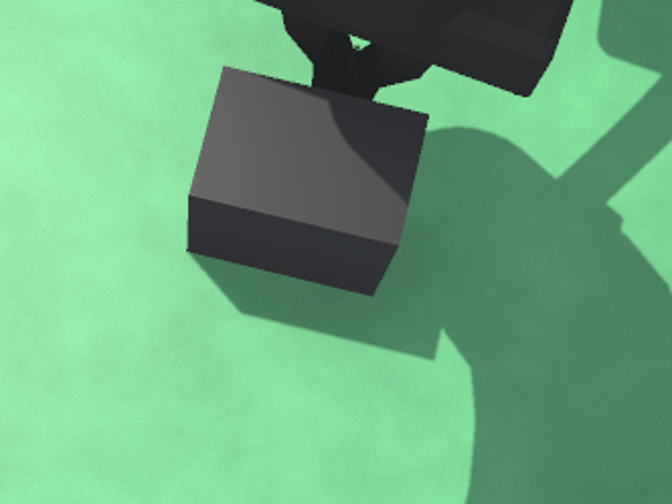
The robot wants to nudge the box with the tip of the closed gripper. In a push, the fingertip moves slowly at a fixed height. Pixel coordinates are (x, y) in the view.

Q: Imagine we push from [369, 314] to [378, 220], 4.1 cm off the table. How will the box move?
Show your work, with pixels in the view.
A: In the view, it goes mostly up.
The center of mass is at [301, 186]. Projected to the push's height, it's at [307, 164].
The push's line passes right of the center of mass.
Pushing up, right of the center of mass, turns it counterclockwise.
Answer: It slides, and turns counterclockwise by about 15° (seen from above).
